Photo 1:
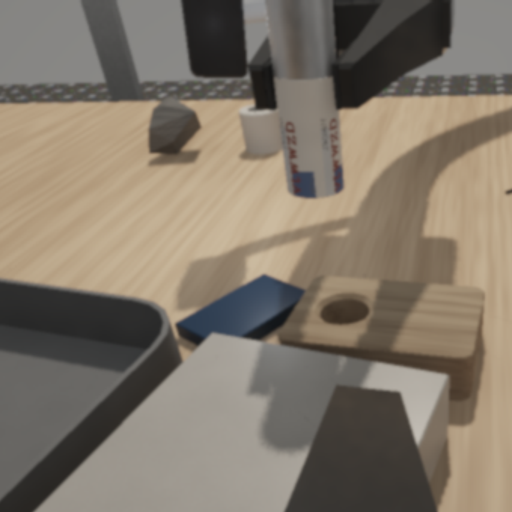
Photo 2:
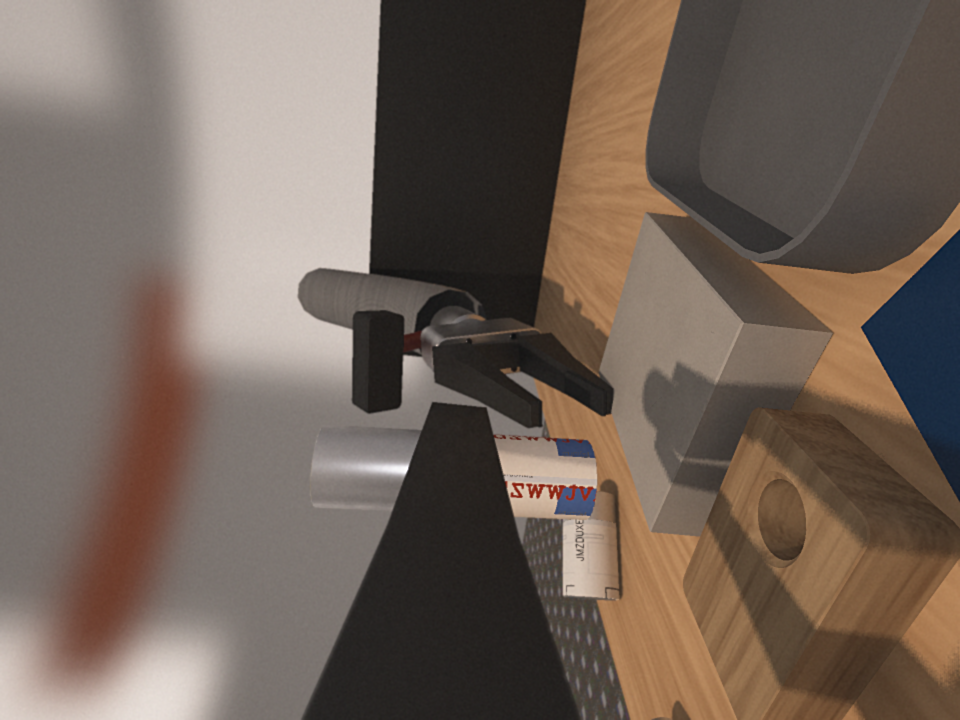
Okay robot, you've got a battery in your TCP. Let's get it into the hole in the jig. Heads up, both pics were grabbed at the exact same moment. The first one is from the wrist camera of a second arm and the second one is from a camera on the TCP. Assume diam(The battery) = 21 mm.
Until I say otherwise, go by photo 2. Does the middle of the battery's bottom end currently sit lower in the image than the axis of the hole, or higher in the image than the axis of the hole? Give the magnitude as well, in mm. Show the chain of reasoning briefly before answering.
Tip at [585, 479], hole at [774, 518]
Gap along the axis ≈ 53.1 mm
Pushed straight in, it lands at [776, 497]
Its miss has a component of 21.0 px toward the top of the picture
Scale that way ≈ 3.79 px/mm
Offset = 21.0 / 3.79 = 5.5 mm
Answer: 5.5 mm higher
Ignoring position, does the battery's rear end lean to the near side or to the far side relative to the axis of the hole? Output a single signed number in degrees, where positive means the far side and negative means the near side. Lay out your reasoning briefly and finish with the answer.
If it were straight, the battery would be seen about 75° from end-on
It's seen about 73° from end-on
Its rear end leans 75 - 73 = 2° to the near side, so its tip points to the far side
Answer: -2
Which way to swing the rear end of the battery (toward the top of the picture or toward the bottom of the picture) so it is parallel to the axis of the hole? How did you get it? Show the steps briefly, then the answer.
Tip at [585, 479]
50 mm back along its center line: [398, 469]
If it were straight, that would be at [399, 461]
The difference has a component of 8.1 px toward the bottom of the picture
At about 3.91 px/mm, that's 8.1 / 3.91 = 2.1 mm
Its rear end leans asin(2.1 / 50) = 2° that way, so its tip points toward the top of the picture
Answer: Up
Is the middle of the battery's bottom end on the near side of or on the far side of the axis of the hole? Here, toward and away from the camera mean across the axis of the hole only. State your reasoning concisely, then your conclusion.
Photo 2: tip at [585, 479], hole at [774, 518]
Photo 1: tip at [315, 189], hole at [344, 308]
Let g be the gap along the axis, d the offset away from photo 2's camera, and s the offset downward in photo 2
s ≈ -5.6 mm
In photo 2 it looks 43.6 mm out along the axis: 0.84 g + 0.55 d + 0.01 s = 43.6
In photo 1 it looks 44.7 mm out along the axis: 0.85 g - 0.5 d + 0.18 s = 44.7
Solving: g = 52.9 mm, d = -1.5 mm
Answer: Near side
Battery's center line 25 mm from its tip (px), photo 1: [309, 118]
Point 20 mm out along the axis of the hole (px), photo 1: [339, 266]
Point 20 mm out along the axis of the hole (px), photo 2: [703, 511]
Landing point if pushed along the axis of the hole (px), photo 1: [331, 310]
